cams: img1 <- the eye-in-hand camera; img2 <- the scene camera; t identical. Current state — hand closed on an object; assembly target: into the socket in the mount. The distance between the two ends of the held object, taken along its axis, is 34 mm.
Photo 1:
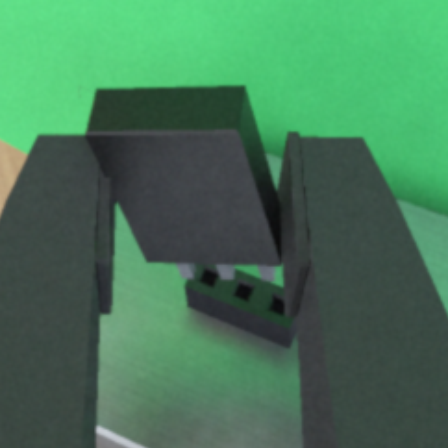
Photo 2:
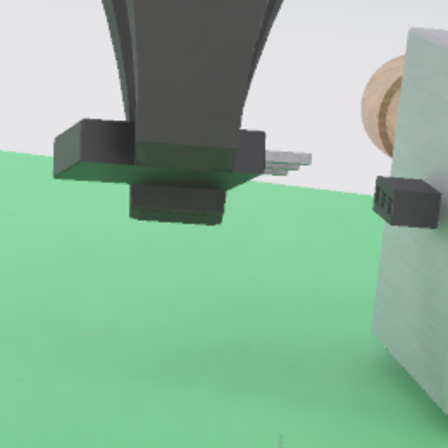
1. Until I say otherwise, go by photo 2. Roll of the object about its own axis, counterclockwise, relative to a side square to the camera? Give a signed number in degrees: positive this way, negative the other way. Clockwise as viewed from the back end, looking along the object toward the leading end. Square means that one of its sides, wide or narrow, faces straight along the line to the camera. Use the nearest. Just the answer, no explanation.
10
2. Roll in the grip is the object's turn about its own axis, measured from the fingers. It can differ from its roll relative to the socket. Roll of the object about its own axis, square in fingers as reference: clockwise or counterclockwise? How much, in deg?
9° clockwise
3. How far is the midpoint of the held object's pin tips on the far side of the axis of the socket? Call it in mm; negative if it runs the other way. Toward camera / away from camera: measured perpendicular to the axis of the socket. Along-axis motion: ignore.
-0.4
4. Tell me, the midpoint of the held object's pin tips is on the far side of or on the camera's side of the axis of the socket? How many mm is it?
0.4 mm to the camera's side
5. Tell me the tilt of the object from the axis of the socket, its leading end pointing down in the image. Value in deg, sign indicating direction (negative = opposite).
-1
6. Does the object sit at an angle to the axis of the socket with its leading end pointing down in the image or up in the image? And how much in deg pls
1° up
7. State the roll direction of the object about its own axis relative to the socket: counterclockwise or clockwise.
counterclockwise
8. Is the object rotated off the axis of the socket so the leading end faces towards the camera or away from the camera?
away
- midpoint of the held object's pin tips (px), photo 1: (228, 274)
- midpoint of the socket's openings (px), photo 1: (243, 290)
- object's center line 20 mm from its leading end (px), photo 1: (193, 185)
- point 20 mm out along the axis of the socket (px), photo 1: (238, 218)
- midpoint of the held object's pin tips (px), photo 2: (298, 164)
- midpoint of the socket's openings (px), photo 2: (383, 200)
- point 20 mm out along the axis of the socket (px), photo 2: (245, 188)
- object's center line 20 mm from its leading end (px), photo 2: (164, 155)
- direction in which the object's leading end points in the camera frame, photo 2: [0.98, 0.04, 0.21]
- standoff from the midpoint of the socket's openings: 12.8 mm
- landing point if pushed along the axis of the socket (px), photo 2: (386, 172)
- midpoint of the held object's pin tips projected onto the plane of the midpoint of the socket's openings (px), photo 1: (232, 316)
